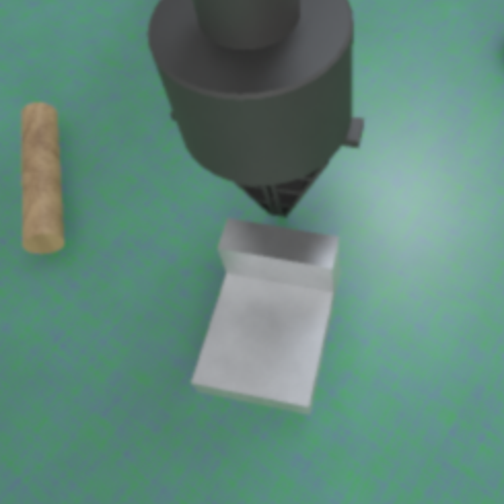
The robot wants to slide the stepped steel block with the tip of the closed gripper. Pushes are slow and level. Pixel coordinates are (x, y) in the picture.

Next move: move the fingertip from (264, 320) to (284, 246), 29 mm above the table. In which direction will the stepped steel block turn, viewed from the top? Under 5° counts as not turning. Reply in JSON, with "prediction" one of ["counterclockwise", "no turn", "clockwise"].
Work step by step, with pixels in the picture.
In the picture, it goes mostly up.
The center of mass is at (274, 304). Projected to the push's height, it's at (271, 293).
The push's line passes through the center of mass.
Pushing up, through the center of mass, slides it with almost no turn.
Answer: {"prediction": "no turn"}
